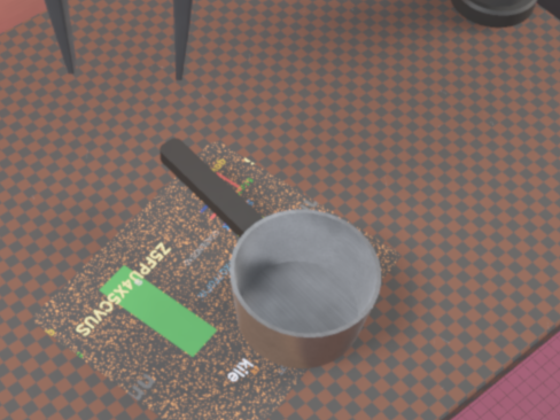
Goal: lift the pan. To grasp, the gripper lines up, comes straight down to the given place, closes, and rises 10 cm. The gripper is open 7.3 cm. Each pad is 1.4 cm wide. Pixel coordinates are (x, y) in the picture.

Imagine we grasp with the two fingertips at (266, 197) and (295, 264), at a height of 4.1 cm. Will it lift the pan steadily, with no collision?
Yes.
